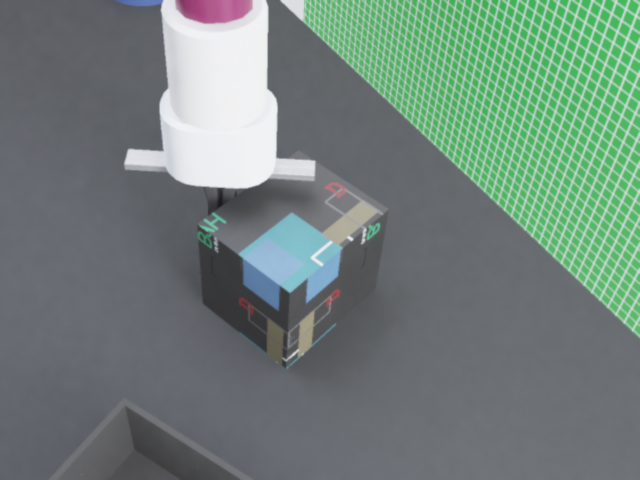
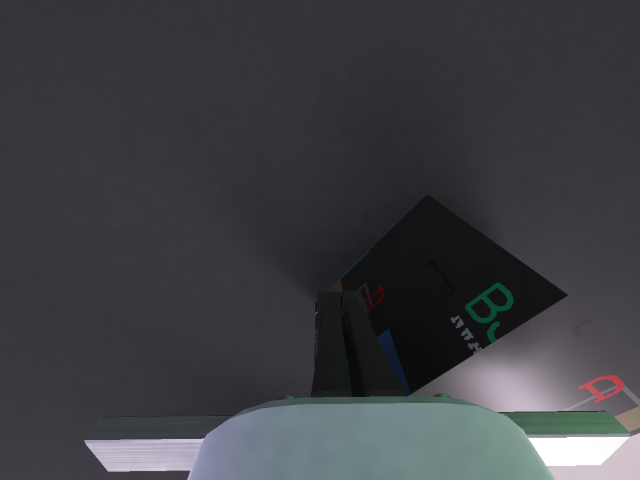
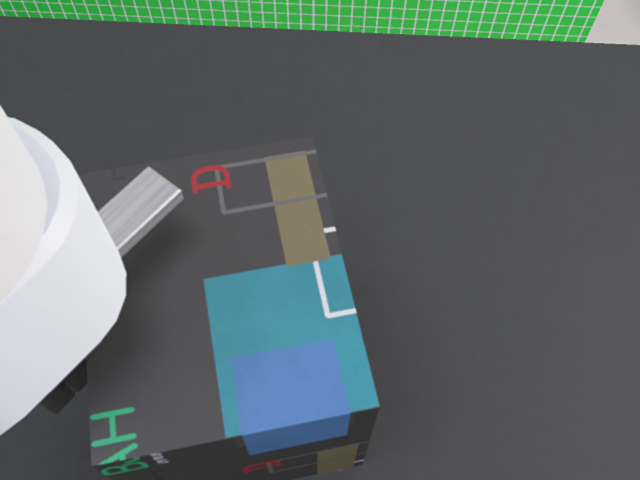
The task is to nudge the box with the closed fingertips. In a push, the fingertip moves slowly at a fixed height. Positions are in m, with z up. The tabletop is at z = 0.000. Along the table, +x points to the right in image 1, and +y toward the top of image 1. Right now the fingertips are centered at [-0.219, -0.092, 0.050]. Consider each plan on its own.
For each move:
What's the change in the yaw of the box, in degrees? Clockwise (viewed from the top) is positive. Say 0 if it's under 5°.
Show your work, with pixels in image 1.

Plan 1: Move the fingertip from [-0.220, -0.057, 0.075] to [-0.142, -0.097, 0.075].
Center of mass: [292, 258]
Path: [224, 162] to [326, 204]
Looking along the push, its line passes 0.035 m left of the center of mass.
Pushing on the left turns it clockwise.
Answer: 37

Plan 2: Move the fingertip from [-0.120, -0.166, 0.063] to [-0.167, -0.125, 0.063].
Center of mass: [292, 258]
Path: [358, 289] to [292, 242]
Looking along the push, its line passes 0.001 m left of the center of mass.
That leaves almost no lever to turn it.
Answer: 0
